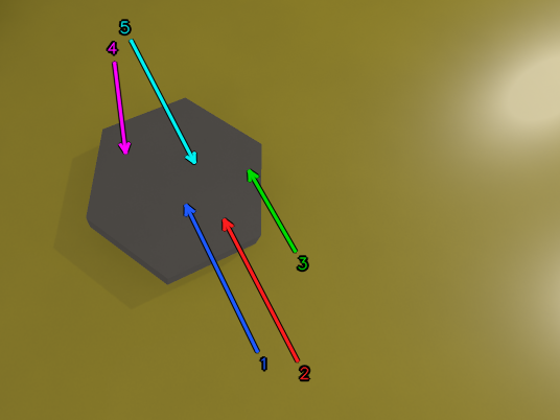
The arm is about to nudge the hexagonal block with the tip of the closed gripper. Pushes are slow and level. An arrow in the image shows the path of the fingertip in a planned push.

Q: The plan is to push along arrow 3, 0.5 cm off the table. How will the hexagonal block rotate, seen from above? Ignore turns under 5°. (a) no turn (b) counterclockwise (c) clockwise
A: b
